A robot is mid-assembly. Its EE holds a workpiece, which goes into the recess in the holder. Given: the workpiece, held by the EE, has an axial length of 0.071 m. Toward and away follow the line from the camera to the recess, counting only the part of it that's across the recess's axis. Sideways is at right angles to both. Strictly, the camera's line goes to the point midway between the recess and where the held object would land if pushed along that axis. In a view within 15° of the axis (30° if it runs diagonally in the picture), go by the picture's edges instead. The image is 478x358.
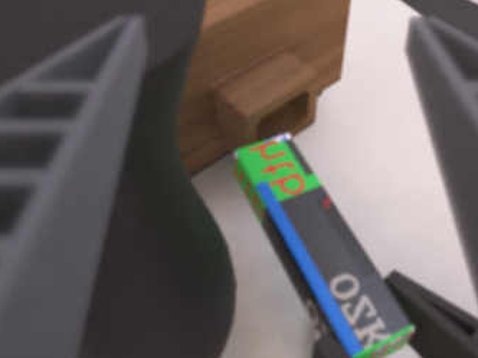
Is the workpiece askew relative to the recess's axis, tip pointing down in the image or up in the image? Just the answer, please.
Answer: up

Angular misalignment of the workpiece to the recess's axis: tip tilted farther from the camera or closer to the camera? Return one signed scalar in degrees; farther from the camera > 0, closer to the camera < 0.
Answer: +5

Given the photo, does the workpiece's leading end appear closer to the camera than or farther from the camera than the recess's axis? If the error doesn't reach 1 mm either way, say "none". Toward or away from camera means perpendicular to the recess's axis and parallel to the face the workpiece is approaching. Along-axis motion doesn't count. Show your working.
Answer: Tip at [260, 152], recess at [283, 120]
Gap along the axis ≈ 5.8 mm
Pushed straight in, it lands at [249, 142]
Its miss has a component of 10.9 px closer to the camera
Scale that way ≈ 1.42 px/mm
Offset = 10.9 / 1.42 = 7.7 mm
Final answer: closer

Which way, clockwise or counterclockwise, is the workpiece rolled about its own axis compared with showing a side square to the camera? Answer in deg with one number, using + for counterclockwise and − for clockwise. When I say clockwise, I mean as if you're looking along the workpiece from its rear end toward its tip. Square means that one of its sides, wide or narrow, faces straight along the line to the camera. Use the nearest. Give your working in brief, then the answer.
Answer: Across its tip, its midline runs from [234, 161] to [286, 143]
Square to the camera, that would run from [235, 168] to [285, 137]
So it's rolled about 22° clockwise
Final answer: -22
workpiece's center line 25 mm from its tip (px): [295, 211]
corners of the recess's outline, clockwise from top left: [256, 120], [310, 87], [307, 120], [256, 154]
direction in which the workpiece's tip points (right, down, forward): [-0.44, -0.62, 0.65]
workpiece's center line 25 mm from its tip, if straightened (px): [312, 199]
